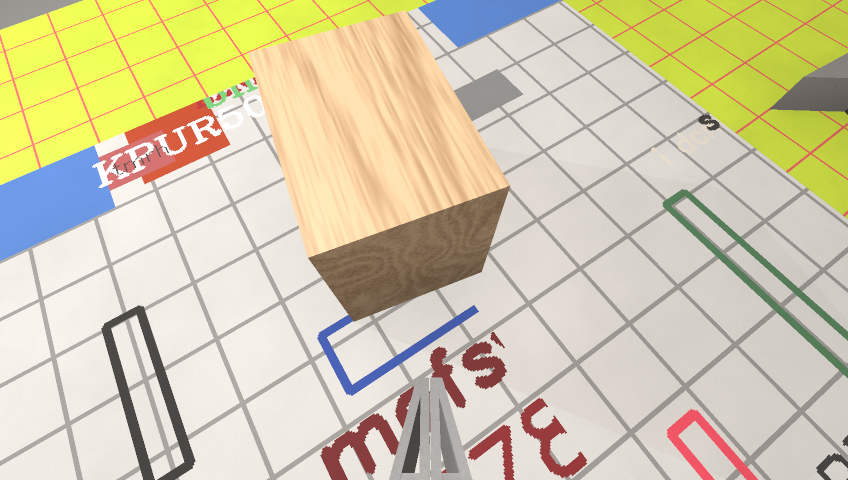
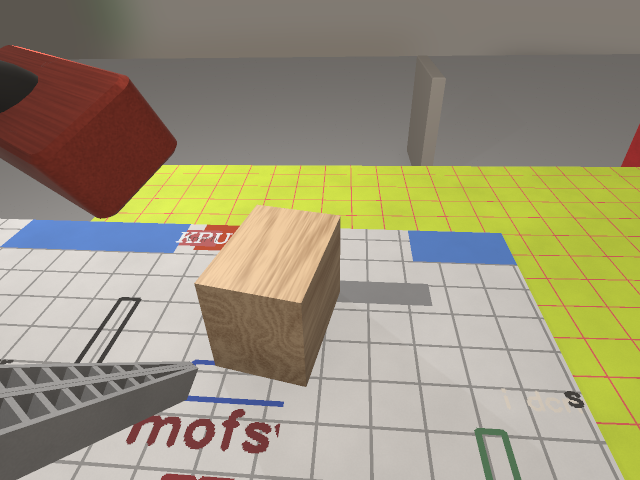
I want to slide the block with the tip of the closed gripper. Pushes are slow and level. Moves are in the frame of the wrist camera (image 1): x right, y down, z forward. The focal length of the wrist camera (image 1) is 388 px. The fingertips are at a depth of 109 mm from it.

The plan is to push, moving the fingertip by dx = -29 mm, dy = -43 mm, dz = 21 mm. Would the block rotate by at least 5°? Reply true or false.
true
